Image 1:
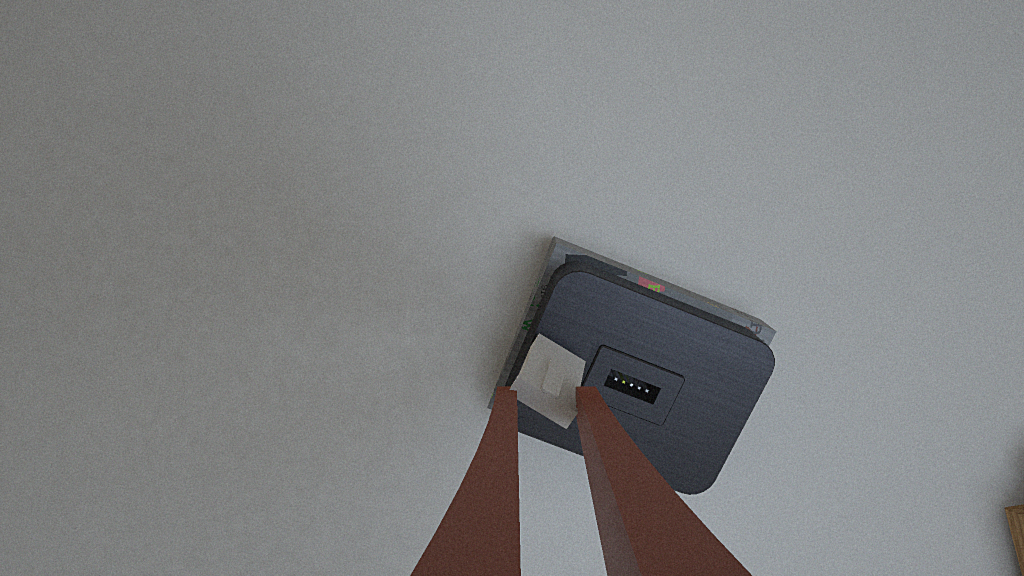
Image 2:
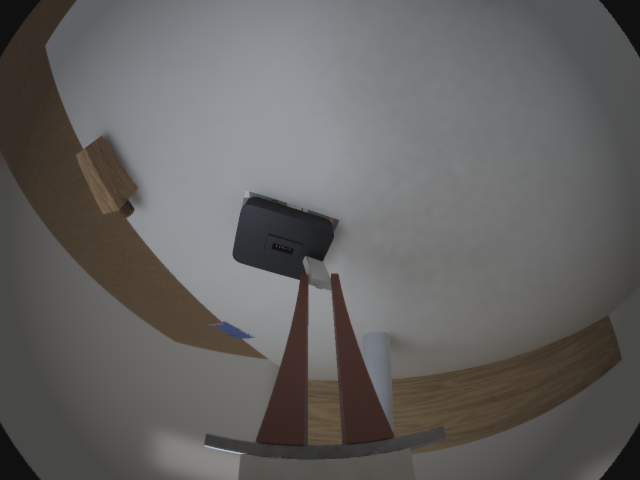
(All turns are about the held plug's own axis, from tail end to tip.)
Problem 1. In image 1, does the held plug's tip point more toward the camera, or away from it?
Away
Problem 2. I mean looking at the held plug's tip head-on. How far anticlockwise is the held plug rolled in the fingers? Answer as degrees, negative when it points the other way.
29
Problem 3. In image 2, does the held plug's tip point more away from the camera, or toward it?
Away
